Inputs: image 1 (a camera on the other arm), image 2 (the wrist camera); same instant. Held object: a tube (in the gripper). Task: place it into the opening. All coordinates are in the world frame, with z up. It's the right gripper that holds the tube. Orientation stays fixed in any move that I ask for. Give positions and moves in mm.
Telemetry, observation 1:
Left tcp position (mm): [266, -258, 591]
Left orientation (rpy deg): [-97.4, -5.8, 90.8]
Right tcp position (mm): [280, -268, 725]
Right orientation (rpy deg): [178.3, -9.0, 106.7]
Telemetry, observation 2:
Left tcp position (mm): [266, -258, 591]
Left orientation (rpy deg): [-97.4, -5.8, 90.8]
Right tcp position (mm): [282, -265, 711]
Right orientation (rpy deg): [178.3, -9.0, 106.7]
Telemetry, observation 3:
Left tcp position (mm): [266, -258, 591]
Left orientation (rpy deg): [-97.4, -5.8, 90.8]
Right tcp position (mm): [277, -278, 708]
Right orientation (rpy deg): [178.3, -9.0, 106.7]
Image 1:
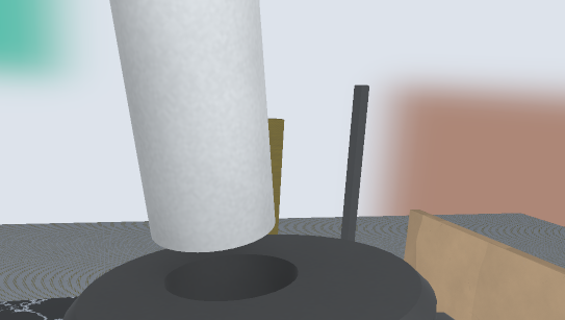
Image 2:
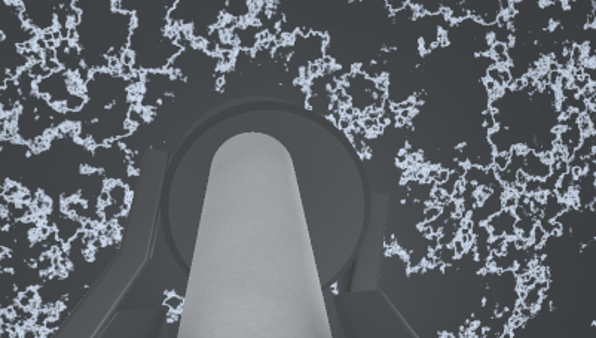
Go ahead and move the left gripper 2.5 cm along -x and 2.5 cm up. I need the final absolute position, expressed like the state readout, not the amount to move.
[241, -258, 616]

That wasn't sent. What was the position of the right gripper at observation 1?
[280, -268, 725]
